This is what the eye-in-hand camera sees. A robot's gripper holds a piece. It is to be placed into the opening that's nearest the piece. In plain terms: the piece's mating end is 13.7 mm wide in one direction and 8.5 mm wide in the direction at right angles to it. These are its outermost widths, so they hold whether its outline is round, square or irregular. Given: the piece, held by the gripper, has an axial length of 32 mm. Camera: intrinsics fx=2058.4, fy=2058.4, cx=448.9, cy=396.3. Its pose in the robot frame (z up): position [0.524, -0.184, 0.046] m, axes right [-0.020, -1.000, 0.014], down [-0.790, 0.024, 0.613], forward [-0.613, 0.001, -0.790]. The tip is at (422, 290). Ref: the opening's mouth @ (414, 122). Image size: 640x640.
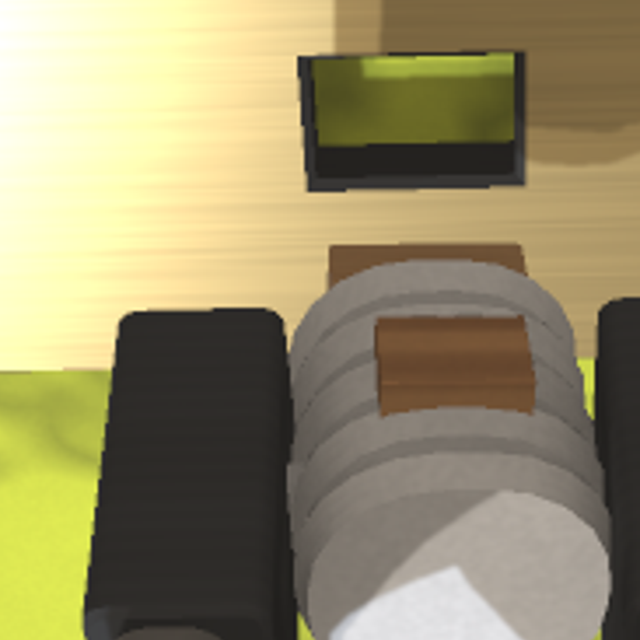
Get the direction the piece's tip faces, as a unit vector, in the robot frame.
[0.02, 0.07, -1.00]
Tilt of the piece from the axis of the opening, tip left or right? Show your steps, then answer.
Tip at (422, 290)
30 mm back along its center line: (457, 578)
If it were straight, that would be at (424, 574)
The difference has a component of 32.9 px right
At about 16.54 px/mm, that's 32.9 / 16.54 = 2.0 mm
Its back end leans asin(2.0 / 30) = 4° that way, so its tip points left
Final answer: left
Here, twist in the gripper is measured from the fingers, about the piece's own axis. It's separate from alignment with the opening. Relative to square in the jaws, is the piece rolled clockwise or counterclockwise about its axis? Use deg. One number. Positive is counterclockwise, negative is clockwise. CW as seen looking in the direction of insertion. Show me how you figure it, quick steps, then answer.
Across its tip, its midline runs from (332, 291) to (512, 289)
Square in the fingers, that would run from (332, 296) to (512, 284)
So it's rolled about 4° clockwise
Final answer: -4
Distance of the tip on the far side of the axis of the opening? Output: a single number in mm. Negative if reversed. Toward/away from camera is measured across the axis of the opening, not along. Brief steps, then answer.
Tip at (422, 290), opening at (414, 122)
Gap along the axis ≈ 14.8 mm
Pushed straight in, it lands at (421, 180)
Its miss has a component of 58.1 px to the far side
Scale that way ≈ 11.23 px/mm
Offset = 58.1 / 11.23 = 5.2 mm
Final answer: 5.2
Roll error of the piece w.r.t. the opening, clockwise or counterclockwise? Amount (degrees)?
clockwise, 4°
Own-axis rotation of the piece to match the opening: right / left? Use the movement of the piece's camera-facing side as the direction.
left
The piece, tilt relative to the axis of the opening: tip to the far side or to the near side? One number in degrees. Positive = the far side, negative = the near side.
-1
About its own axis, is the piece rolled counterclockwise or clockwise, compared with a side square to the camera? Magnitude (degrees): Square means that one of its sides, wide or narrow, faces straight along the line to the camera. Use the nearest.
clockwise, 8°
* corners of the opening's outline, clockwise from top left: (307, 64), (516, 59), (516, 178), (315, 183)
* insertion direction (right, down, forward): [-0.01, -0.61, 0.79]
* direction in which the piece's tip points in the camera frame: [-0.08, -0.62, 0.78]
